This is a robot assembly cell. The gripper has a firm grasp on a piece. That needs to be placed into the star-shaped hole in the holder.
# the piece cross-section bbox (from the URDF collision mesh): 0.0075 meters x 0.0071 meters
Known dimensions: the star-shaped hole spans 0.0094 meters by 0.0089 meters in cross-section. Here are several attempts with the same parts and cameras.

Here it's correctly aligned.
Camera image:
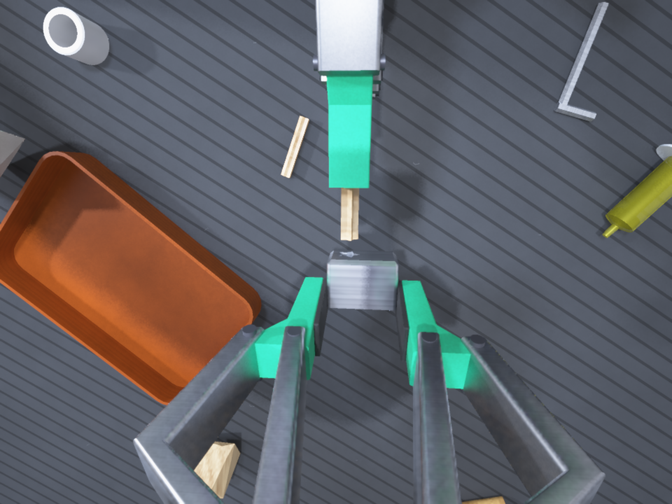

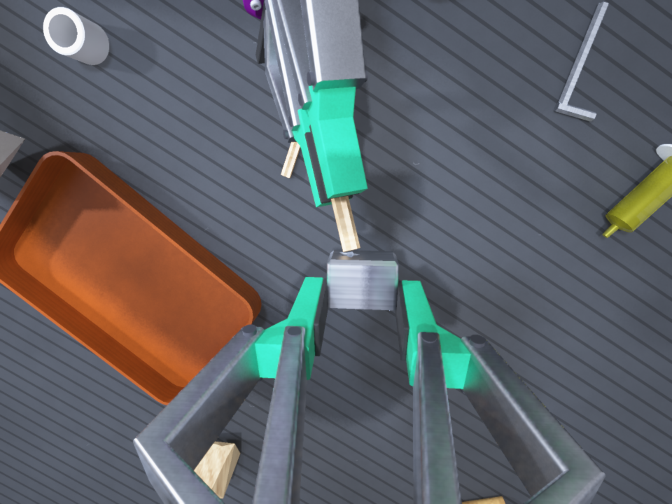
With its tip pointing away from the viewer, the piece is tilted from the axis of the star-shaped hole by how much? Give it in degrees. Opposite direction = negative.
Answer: -14.6
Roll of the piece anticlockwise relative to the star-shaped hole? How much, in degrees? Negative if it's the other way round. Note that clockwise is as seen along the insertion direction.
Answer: 22.2
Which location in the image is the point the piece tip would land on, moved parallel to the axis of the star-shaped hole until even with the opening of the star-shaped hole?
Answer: (351, 254)

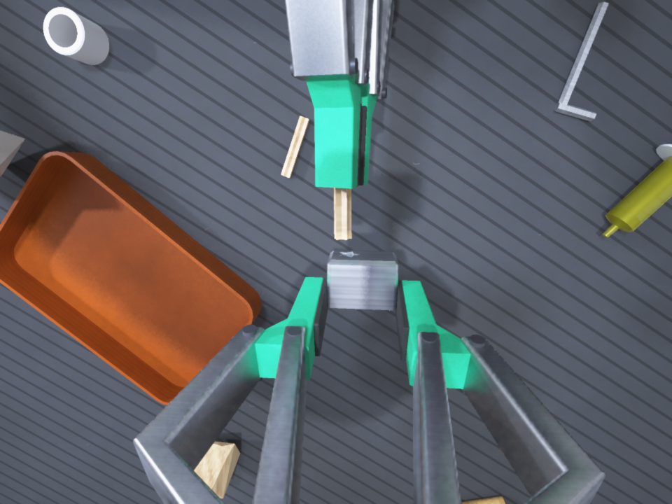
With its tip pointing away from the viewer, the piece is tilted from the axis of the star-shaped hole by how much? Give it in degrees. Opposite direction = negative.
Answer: -6.5
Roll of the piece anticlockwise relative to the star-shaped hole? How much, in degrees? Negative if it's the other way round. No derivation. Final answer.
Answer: 13.8
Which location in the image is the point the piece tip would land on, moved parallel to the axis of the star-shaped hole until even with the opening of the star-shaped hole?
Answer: (342, 253)

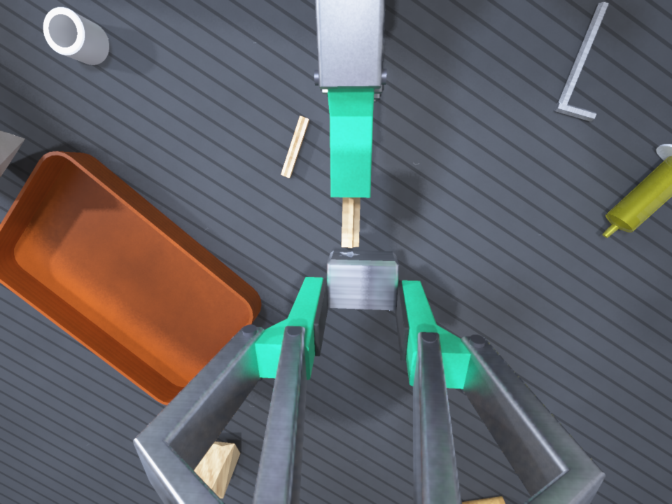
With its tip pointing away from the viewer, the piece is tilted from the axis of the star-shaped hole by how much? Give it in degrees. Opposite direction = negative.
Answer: -5.1
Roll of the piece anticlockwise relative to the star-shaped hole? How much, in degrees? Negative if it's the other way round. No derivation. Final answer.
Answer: 0.0
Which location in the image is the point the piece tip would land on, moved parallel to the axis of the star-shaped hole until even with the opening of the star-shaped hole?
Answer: (349, 255)

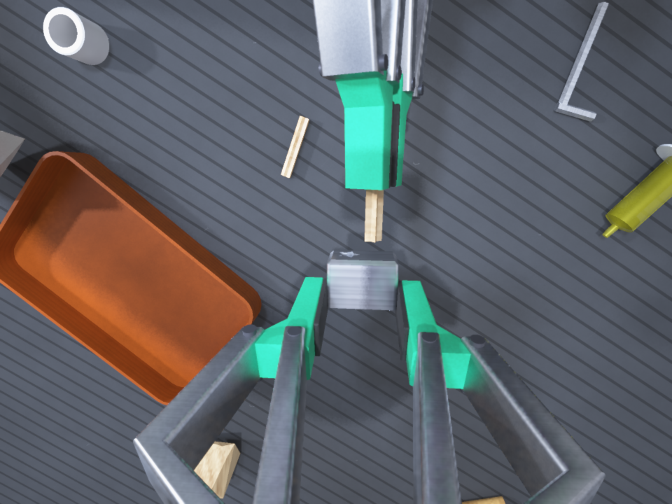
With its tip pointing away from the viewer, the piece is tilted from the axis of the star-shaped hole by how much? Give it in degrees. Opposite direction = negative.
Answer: 0.0
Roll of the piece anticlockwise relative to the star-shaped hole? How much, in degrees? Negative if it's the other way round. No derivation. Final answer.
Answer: -1.6
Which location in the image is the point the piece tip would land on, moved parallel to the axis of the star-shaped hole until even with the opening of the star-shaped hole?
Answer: (371, 254)

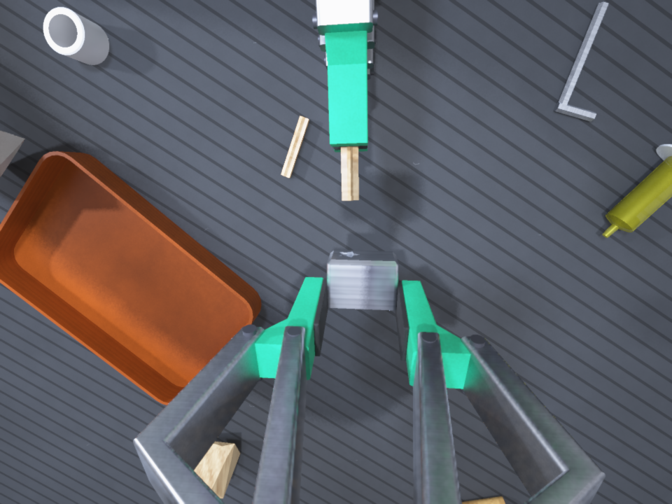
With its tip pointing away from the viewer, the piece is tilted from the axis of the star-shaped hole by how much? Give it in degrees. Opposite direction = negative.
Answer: -6.5
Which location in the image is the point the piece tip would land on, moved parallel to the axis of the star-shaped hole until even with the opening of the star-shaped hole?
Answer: (349, 248)

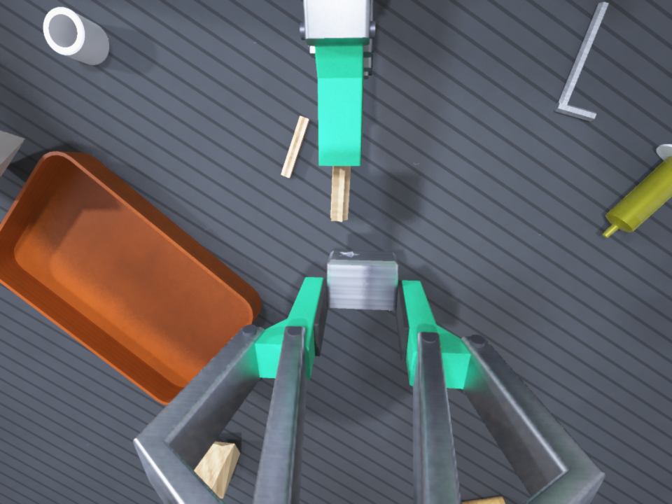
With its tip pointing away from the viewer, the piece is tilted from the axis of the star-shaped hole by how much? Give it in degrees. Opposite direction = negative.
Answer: 4.7
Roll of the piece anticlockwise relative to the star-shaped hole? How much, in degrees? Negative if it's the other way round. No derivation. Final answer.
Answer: 8.9
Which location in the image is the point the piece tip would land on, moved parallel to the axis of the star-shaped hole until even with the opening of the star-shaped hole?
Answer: (338, 253)

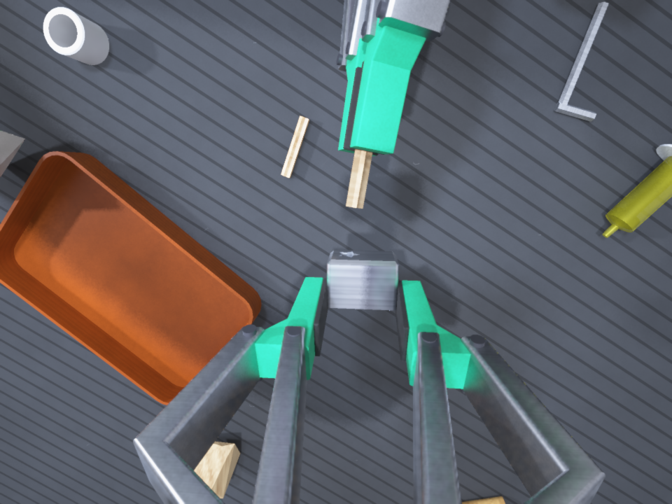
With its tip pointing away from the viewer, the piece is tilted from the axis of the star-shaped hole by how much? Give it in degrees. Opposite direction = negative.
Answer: -5.4
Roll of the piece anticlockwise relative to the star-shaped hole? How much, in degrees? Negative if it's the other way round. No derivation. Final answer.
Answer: 2.0
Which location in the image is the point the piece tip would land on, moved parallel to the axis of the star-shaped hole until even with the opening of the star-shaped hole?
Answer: (352, 254)
